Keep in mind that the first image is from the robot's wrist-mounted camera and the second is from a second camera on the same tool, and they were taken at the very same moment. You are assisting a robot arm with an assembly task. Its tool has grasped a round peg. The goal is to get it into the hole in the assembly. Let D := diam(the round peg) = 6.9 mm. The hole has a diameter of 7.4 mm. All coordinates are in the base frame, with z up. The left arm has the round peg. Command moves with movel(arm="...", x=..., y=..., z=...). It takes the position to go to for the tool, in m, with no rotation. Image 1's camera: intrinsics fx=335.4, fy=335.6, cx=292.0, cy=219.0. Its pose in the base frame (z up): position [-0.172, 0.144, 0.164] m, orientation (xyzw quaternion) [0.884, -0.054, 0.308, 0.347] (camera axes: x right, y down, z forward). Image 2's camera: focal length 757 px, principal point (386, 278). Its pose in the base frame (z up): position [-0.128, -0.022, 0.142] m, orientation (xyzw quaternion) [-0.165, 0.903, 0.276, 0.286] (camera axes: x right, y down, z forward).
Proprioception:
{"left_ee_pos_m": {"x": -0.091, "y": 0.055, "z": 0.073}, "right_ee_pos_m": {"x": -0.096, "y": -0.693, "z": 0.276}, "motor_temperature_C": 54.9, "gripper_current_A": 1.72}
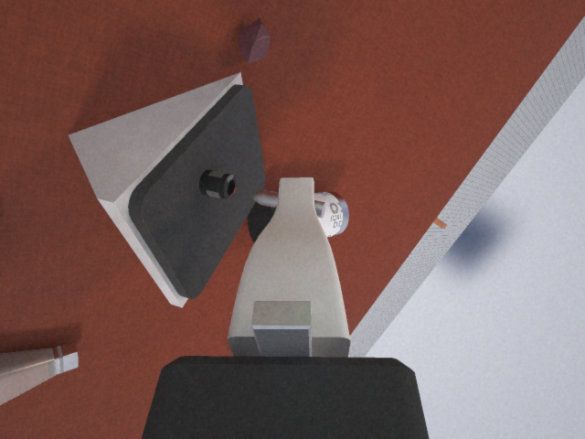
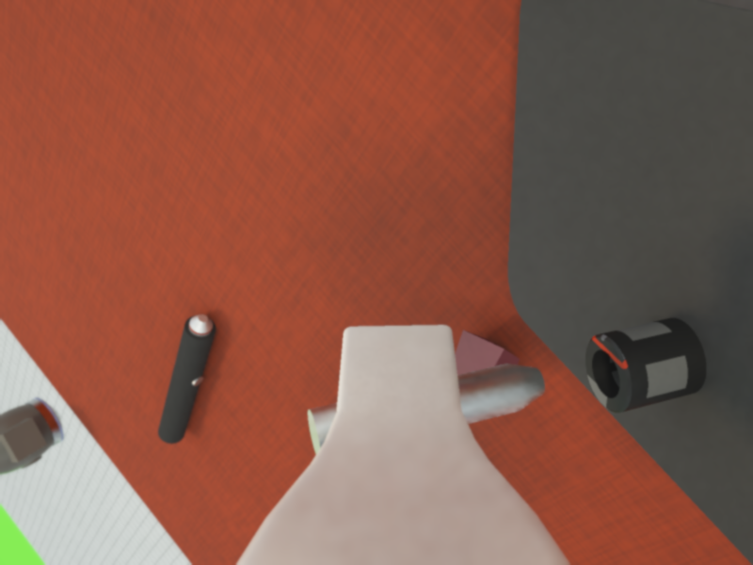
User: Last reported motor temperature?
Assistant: 54.9 C
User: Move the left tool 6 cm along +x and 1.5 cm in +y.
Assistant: movel(arm="left", x=-0.031, y=0.070, z=0.073)
